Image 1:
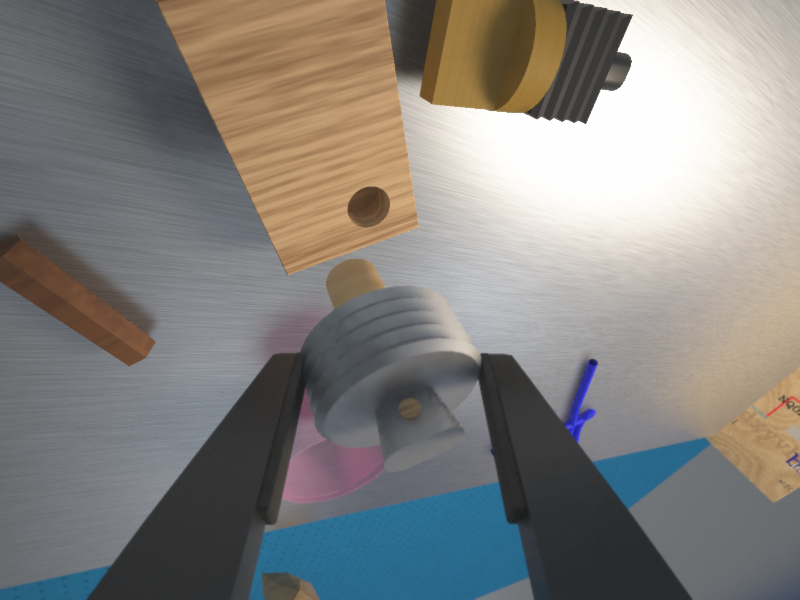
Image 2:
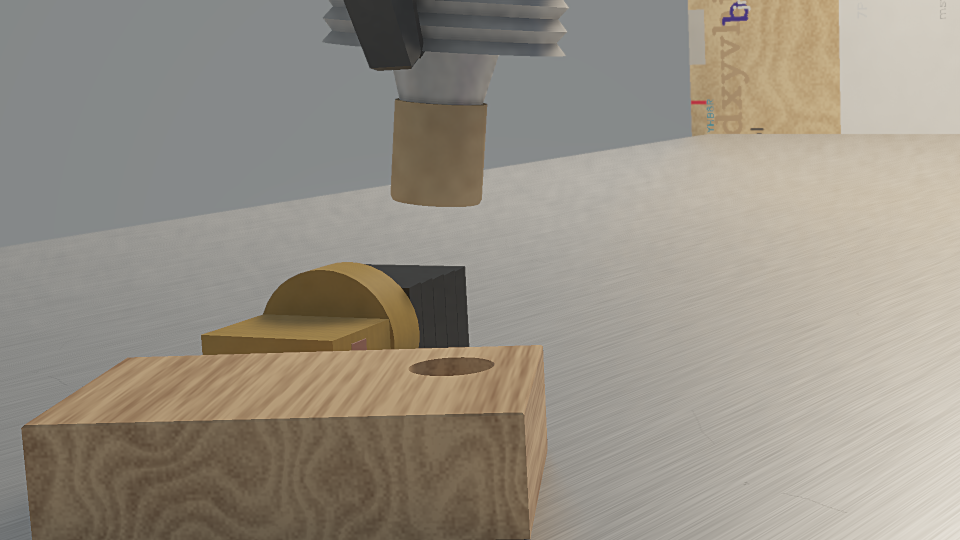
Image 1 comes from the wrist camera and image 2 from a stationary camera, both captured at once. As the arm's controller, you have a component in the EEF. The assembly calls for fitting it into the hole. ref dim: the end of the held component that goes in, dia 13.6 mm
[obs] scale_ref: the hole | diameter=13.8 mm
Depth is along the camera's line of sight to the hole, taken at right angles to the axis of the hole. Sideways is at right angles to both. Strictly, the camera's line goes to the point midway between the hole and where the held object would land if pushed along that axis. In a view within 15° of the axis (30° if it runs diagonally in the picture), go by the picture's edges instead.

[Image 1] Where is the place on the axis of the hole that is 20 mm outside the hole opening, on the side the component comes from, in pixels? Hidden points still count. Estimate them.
(391, 240)
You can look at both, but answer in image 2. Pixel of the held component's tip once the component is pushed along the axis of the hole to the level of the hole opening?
(446, 386)
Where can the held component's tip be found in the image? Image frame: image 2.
(436, 200)
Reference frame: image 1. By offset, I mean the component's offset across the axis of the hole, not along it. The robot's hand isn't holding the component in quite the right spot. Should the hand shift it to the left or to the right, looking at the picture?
It should shift it to the right.
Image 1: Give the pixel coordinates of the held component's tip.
(351, 278)
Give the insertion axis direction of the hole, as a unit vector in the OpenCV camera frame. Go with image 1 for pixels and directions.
[-0.36, -0.62, 0.70]
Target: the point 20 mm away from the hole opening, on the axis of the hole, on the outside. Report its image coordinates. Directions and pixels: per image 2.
(444, 242)
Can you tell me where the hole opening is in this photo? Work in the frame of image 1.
(369, 207)
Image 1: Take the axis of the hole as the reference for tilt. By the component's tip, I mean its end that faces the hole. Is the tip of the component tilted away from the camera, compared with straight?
No
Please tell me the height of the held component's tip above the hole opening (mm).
28.1 mm
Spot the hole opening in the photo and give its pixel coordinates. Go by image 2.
(451, 366)
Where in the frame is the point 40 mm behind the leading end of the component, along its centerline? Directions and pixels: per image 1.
(409, 414)
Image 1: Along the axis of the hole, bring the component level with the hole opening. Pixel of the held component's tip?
(326, 225)
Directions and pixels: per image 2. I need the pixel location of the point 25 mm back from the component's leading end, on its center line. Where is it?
(444, 29)
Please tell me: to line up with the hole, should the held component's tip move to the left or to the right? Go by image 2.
Right
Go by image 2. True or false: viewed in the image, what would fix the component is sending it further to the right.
True
